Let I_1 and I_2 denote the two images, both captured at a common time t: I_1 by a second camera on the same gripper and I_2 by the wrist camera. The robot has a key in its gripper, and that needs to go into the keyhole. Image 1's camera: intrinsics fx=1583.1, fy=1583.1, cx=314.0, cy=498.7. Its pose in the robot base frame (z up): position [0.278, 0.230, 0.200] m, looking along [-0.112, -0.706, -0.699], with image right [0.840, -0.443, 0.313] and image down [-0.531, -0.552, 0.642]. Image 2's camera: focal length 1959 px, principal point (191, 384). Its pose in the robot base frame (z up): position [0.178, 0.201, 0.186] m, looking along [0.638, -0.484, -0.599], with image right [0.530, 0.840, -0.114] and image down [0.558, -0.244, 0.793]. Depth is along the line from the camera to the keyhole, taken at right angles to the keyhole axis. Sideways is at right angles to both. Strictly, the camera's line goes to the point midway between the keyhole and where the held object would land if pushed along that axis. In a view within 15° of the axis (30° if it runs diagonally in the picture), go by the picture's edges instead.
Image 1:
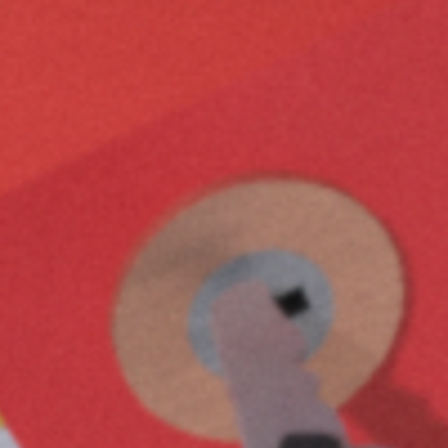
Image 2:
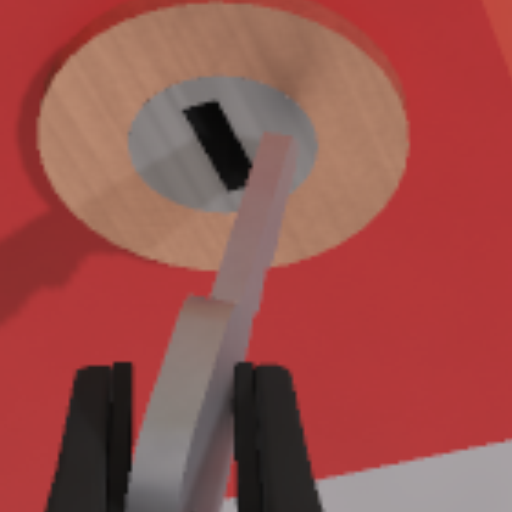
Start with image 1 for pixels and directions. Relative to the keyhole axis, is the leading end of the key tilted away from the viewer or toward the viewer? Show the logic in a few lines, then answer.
Leading end at (250, 289)
10 mm back along its center line: (272, 362)
If it were straight, that would be at (279, 344)
The difference has a component of 13.7 px away from the viewer
At about 9.16 px/mm, that's 13.7 / 9.16 = 1.5 mm
Its tail end leans asin(1.5 / 10) = 9° that way, so its leading end points toward the viewer
Final answer: toward
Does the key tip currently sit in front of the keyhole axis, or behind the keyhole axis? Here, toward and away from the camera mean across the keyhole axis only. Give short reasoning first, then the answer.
Image 1: leading end at (250, 289), keyhole at (261, 317)
Image 2: leading end at (283, 152), keyhole at (222, 146)
Let g be the gap along the axis, d the offset away from image 1's camera, and s the offset to the right in image 1
s ≈ 0.3 mm
In image 1 it looks -2.8 mm out along the axis: 0.57 g + 0.82 d = -2.8
In image 2 it looks 4.6 mm across the axis (right is positive): -0.9 d + 0.45 s = 4.6
Solving: g = 2.2 mm, d = -5.0 mm
Final answer: in front
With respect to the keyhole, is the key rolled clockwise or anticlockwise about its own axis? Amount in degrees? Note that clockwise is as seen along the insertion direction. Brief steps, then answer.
Across its leading end, its midline runs from (236, 290) to (263, 288)
Matched to the keyhole, that would run from (237, 294) to (263, 284)
So it's rolled about 23° clockwise
Final answer: clockwise, 23 degrees
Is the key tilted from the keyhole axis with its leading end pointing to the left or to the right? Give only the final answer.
right
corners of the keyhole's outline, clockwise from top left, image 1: (211, 327), (301, 284), (311, 307), (222, 350)
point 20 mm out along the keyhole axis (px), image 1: (322, 433)
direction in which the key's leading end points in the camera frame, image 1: [-0.22, -0.74, 0.64]
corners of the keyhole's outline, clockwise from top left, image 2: (181, 109), (216, 99), (262, 182), (227, 191)
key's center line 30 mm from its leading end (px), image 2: (192, 446)
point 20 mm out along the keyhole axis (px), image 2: (213, 343)
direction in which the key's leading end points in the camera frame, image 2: [0.23, -0.72, 0.65]
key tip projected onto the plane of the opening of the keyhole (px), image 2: (283, 130)
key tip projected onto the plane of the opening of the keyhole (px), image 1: (243, 277)
